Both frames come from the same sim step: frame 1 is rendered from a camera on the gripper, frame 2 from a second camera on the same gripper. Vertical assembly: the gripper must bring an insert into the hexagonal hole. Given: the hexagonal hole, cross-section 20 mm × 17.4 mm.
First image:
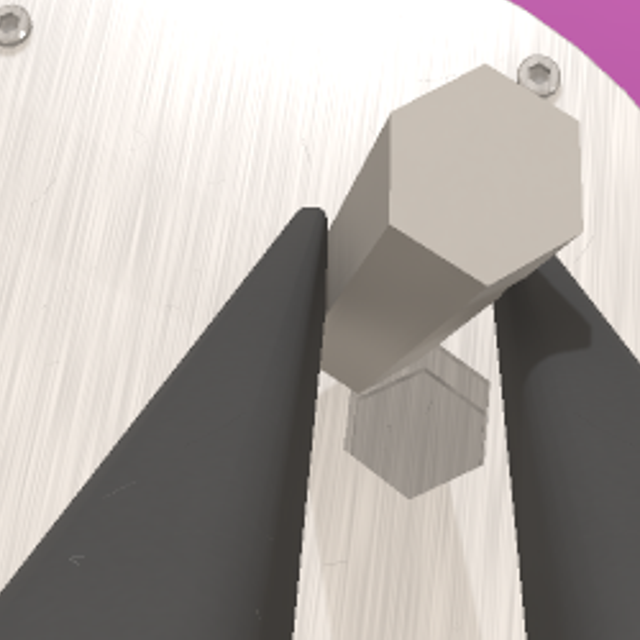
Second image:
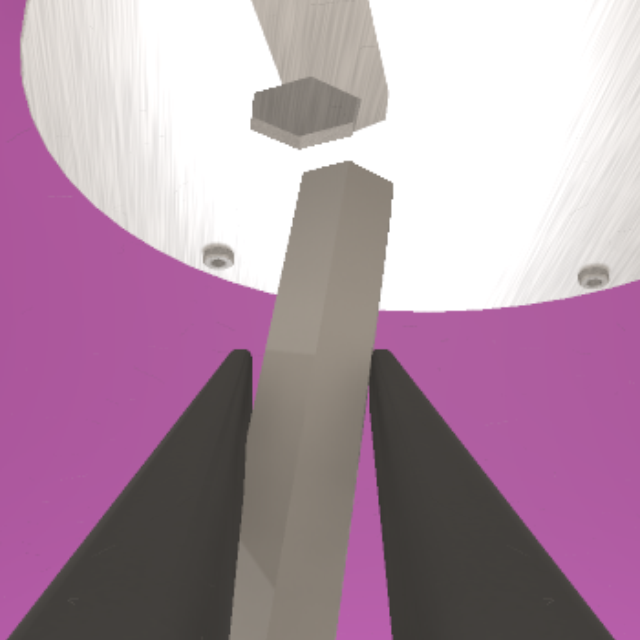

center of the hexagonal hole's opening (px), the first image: (417, 415)
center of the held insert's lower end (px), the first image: (360, 320)
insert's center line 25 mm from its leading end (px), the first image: (388, 287)
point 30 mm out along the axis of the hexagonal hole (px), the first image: (418, 352)
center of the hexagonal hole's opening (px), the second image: (304, 114)
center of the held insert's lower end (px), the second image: (347, 194)
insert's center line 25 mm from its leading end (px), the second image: (325, 321)
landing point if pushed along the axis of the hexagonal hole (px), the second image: (346, 147)
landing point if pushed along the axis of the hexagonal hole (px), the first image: (362, 341)
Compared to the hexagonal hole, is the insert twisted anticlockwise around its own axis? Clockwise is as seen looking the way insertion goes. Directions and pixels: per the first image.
yes
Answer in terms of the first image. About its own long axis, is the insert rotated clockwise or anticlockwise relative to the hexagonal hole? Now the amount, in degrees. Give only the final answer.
6° anticlockwise
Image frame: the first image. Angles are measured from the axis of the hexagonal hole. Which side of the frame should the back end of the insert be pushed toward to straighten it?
Left
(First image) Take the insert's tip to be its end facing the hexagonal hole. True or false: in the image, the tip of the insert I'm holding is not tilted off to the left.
False
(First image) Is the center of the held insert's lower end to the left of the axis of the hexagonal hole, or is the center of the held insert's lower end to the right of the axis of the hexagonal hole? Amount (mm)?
7.0 mm left
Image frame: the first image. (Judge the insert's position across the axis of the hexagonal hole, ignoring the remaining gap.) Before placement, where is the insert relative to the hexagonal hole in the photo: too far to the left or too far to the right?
It's too far to the left.
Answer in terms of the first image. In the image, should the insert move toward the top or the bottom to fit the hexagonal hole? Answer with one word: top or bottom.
bottom
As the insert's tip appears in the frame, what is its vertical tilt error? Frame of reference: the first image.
Tip tilted up
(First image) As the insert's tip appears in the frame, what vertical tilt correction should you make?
Tip tilted down
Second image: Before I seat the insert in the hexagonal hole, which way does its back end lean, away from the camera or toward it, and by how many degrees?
Toward the camera, by 7 degrees.
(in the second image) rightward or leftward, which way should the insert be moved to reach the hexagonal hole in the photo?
leftward
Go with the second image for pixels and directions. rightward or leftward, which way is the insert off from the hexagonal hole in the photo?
rightward
